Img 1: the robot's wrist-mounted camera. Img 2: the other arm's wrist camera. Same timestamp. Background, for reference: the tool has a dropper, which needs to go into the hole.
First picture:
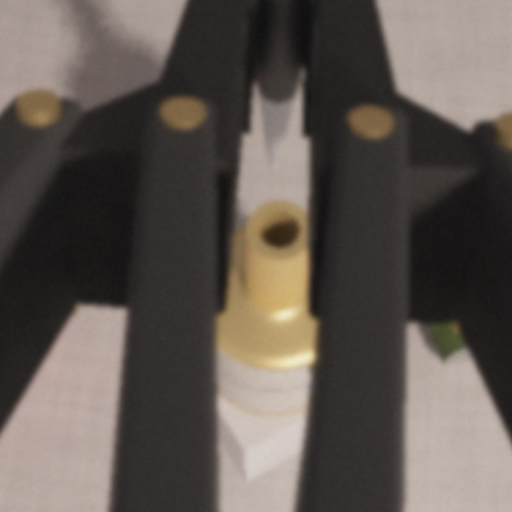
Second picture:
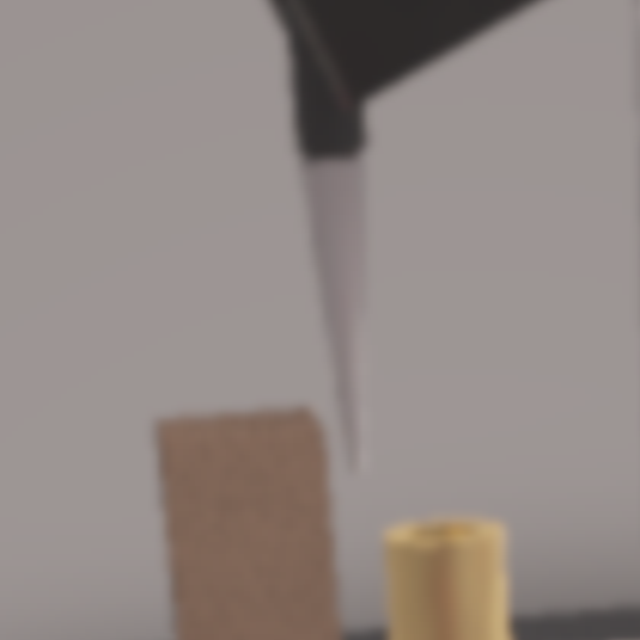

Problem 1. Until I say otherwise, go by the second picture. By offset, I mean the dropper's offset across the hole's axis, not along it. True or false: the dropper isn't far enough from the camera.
True

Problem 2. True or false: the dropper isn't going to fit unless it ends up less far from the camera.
False

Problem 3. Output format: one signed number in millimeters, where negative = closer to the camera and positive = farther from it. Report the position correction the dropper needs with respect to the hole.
3.2

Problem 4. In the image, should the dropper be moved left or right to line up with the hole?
Right

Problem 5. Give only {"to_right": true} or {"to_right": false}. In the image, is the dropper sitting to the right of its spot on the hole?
{"to_right": false}

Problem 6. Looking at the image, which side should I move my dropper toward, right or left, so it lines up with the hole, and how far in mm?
Right, 8.6 mm
